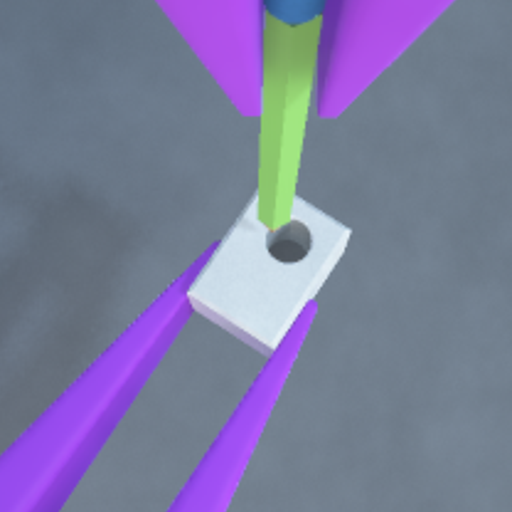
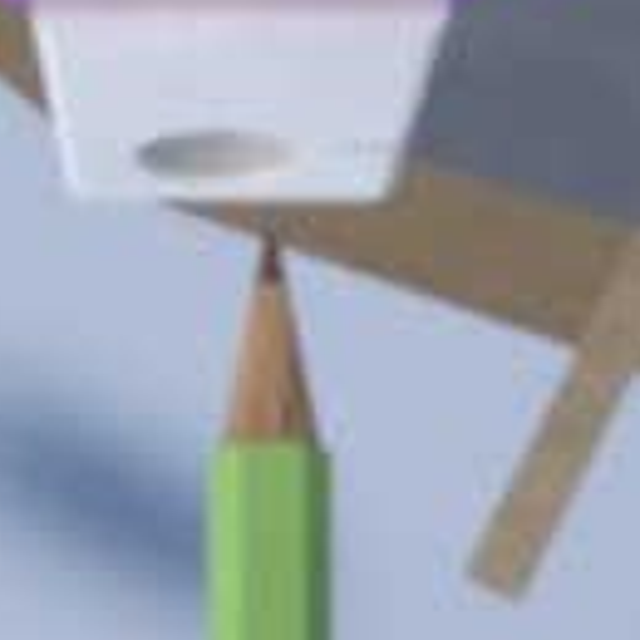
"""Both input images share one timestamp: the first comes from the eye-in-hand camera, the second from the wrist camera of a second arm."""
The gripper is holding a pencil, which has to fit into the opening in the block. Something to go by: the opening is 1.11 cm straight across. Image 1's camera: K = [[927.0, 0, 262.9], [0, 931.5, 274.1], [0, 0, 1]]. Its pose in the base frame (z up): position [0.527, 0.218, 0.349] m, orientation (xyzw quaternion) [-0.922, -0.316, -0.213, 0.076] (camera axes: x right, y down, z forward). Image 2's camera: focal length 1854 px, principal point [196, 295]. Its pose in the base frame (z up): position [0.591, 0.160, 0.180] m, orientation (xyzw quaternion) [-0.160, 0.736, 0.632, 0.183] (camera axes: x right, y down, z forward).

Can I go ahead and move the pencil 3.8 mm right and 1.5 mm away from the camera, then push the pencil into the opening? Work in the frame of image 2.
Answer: Not yet. That move goes the wrong way. Move the pencil 3.8 mm left and 1.5 mm away from the camera. Then guide it straight in.
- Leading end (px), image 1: [272, 230]
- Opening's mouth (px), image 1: [288, 240]
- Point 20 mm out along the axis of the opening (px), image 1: [291, 217]
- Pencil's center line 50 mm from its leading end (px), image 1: [279, 155]
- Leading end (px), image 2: [270, 233]
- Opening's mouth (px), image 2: [216, 159]
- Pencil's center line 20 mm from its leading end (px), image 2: [270, 523]
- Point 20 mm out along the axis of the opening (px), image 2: [216, 438]
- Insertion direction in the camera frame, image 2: [0.00, -0.97, 0.25]
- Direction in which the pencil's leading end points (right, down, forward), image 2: [0.01, -0.97, 0.23]
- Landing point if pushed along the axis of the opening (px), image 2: [269, 151]
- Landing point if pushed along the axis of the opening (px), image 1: [271, 237]
